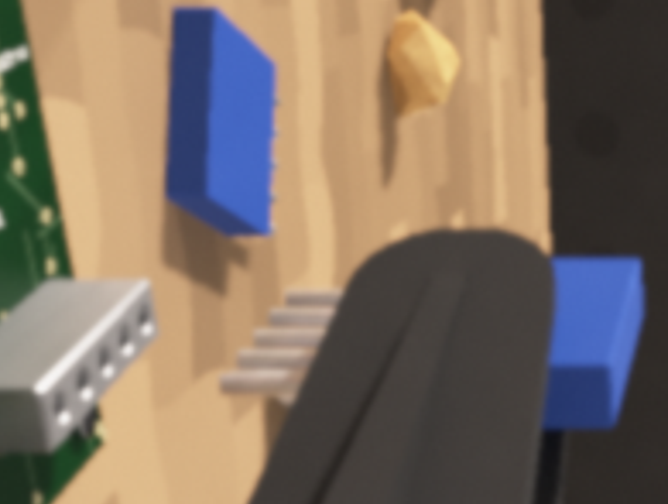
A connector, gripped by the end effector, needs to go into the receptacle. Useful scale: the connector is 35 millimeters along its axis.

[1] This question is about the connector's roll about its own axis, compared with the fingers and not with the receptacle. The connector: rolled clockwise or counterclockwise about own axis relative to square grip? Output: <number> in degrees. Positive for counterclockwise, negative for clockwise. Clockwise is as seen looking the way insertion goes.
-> -14
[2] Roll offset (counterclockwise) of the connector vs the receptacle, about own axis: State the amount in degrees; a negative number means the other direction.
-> 0
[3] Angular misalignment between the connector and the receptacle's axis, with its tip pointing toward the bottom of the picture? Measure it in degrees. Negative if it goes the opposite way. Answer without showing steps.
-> 0
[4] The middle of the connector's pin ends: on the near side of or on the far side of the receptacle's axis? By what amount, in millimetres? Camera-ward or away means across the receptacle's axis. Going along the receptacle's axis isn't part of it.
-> 3 mm to the far side
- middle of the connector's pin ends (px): (256, 339)
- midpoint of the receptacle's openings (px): (105, 360)
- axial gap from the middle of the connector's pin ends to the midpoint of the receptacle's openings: 13 mm
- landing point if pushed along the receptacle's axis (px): (119, 340)
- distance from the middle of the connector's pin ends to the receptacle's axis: 4 mm
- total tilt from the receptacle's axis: 0 degrees
